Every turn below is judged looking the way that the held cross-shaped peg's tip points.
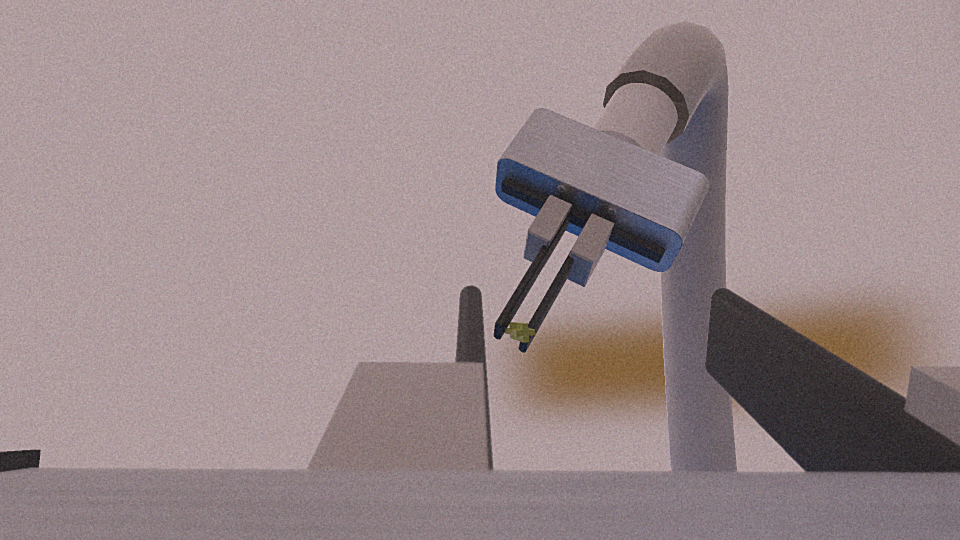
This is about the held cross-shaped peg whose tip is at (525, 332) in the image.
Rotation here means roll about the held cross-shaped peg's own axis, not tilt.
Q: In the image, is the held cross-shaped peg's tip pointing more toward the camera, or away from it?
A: toward

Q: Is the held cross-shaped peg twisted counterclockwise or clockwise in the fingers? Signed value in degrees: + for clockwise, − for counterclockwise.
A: 31
